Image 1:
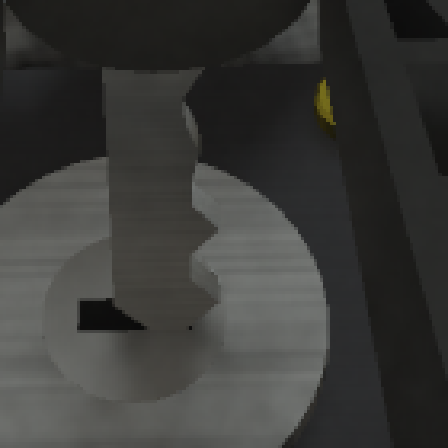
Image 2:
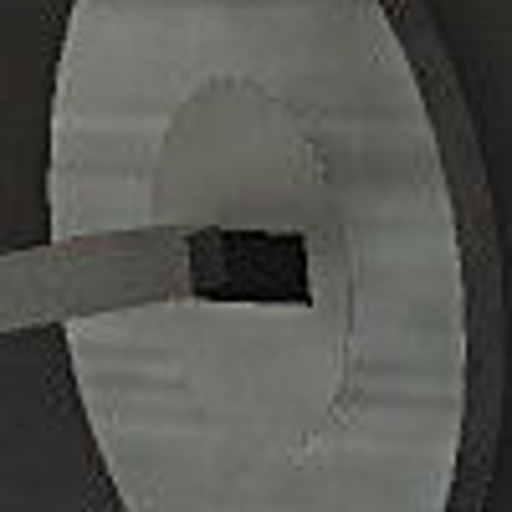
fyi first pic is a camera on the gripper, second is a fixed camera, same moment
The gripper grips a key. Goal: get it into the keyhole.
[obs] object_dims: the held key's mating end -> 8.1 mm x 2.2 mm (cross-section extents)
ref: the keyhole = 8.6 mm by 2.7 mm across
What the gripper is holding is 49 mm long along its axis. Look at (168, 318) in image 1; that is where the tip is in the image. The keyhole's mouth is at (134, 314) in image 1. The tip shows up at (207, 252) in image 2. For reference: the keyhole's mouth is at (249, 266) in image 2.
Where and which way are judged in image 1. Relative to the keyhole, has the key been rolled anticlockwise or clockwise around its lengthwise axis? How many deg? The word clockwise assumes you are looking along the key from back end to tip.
Anticlockwise, 1 deg

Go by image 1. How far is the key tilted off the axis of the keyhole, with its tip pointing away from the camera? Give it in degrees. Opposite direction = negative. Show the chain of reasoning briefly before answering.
If it were straight, the key would be seen about 34° from end-on
It's seen about 37° from end-on
Its back end leans 37 - 34 = 3° further from the camera, so its tip points nearer to the camera
=> -3

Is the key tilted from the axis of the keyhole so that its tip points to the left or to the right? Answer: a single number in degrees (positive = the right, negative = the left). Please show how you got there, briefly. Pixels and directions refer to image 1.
Tip at (168, 318)
30 mm back along its center line: (160, 18)
If it were straight, that would be at (160, 33)
The difference has a component of 1.7 px to the right
At about 14.98 px/mm, that's 1.7 / 14.98 = 0.1 mm
Its back end leans asin(0.1 / 30) = 0° that way
=> 0

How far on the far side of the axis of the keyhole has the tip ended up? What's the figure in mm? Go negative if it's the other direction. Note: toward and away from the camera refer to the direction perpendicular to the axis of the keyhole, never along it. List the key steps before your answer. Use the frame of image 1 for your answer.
Image 1: tip at (168, 318), keyhole at (134, 314)
Image 2: tip at (207, 252), keyhole at (249, 266)
Let g be the gap along the axis, d the offset away from image 1's camera, and s the offset to the right in image 1
s ≈ 2.6 mm
In image 1 it looks -0.4 mm out along the axis: 0.57 g + 0.82 d - 0.01 s = -0.4
In image 2 it looks 1.4 mm out along the axis: 0.87 g + 0.03 d + 0.49 s = 1.4
Solving: g = 0.2 mm, d = -0.6 mm
=> -0.6
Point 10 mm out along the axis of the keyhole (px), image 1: (130, 227)
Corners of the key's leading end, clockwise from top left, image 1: (152, 305), (184, 304), (185, 330), (152, 331)
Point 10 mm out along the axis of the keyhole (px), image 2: (1, 300)
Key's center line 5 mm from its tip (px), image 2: (85, 274)
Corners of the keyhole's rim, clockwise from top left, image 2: (186, 228), (305, 232), (313, 306), (194, 299)
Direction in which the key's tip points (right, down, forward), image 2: [0.71, -0.18, 0.68]
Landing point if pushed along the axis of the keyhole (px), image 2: (212, 251)
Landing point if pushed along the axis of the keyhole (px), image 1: (168, 319)

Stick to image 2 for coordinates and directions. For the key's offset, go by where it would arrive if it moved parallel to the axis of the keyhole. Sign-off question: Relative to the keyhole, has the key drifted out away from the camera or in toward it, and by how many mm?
Out away from the camera, 2.5 mm

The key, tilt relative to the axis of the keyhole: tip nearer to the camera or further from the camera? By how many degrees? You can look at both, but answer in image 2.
0 deg

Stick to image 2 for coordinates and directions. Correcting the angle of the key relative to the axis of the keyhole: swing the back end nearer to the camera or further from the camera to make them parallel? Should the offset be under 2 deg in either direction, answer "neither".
neither
